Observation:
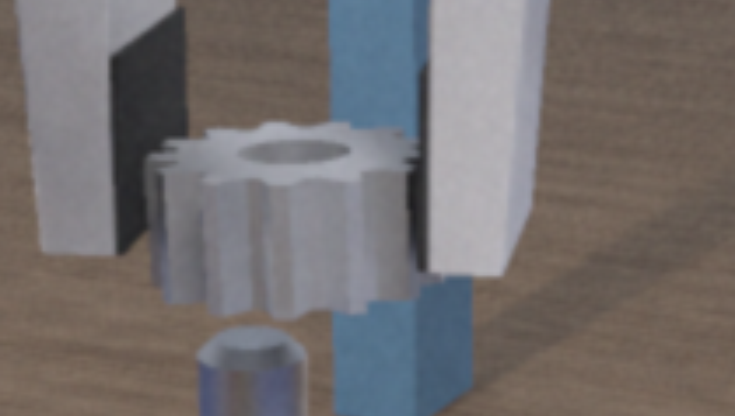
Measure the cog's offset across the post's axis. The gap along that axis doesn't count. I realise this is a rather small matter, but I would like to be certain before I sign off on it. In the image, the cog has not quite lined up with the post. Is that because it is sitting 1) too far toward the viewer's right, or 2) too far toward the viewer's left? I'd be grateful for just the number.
1
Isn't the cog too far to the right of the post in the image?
Yes
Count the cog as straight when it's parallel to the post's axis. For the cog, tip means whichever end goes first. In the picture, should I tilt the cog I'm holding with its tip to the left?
Yes
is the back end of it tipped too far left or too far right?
left
